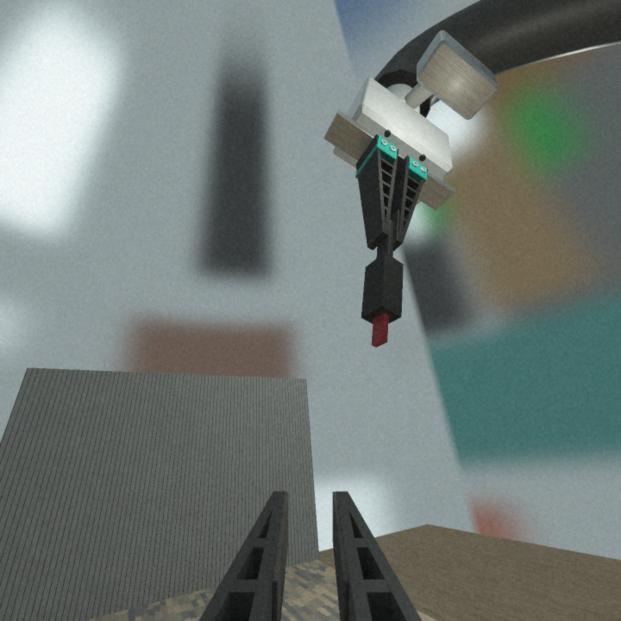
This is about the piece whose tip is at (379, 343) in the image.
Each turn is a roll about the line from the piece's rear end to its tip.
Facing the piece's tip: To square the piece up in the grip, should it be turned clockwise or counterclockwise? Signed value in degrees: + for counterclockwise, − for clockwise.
5
